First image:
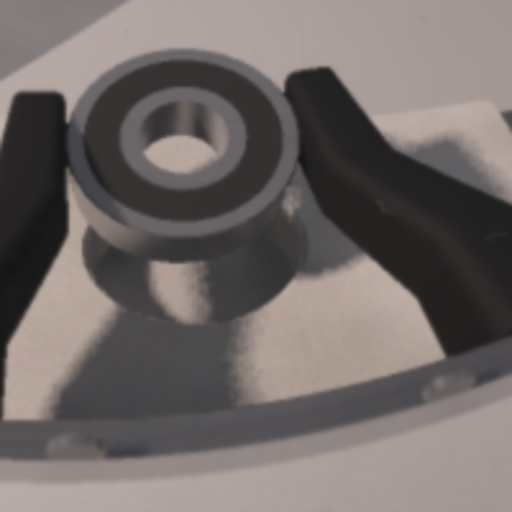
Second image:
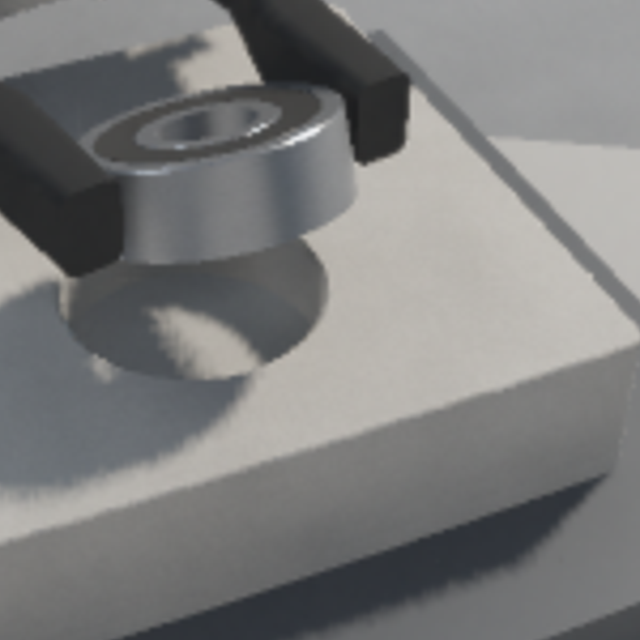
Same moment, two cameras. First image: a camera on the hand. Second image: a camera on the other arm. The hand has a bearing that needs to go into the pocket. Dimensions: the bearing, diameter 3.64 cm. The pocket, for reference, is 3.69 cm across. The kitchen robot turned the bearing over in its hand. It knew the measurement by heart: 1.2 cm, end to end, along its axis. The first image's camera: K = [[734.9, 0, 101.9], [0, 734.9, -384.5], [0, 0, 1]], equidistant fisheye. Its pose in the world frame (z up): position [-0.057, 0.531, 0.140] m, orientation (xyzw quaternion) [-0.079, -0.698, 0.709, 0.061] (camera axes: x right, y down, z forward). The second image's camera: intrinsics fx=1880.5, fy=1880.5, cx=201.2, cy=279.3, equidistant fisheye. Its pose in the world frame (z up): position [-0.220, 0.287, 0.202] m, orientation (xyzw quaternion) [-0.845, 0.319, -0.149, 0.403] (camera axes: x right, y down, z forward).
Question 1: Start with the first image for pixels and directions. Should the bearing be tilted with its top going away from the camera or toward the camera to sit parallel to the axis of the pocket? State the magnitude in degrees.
21° away
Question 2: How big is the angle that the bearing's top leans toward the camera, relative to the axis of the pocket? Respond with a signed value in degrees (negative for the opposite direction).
21
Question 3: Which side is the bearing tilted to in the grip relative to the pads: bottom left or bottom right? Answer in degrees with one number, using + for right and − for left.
1
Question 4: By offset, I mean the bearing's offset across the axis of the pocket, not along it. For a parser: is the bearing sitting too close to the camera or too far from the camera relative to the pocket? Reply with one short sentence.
It is too far from the camera.
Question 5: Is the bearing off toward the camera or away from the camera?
away from the camera
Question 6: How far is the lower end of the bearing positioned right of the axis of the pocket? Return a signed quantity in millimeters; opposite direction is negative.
-3.2
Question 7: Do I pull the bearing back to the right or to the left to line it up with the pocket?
right
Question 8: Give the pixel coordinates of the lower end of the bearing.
[179, 168]
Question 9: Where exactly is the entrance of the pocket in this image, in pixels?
[195, 242]
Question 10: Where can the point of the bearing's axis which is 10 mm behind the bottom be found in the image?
[183, 142]
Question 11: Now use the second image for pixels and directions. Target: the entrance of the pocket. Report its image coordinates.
[191, 286]
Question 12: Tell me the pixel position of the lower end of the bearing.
[224, 211]
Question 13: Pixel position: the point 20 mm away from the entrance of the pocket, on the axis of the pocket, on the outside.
[189, 171]
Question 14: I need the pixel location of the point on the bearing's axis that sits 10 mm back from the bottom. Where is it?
[210, 141]
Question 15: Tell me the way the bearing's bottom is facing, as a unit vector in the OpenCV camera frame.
[0.19, 0.92, 0.34]
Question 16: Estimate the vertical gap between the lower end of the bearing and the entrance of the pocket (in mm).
15.3
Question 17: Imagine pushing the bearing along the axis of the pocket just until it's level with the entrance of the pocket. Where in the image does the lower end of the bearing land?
[224, 299]
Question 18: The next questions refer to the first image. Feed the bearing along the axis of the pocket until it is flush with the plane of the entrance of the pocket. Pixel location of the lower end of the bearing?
[178, 226]
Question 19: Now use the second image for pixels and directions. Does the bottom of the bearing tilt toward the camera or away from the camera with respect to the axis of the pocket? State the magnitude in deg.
19° toward
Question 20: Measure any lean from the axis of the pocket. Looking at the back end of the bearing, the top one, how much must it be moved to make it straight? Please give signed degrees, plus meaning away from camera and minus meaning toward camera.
-19°
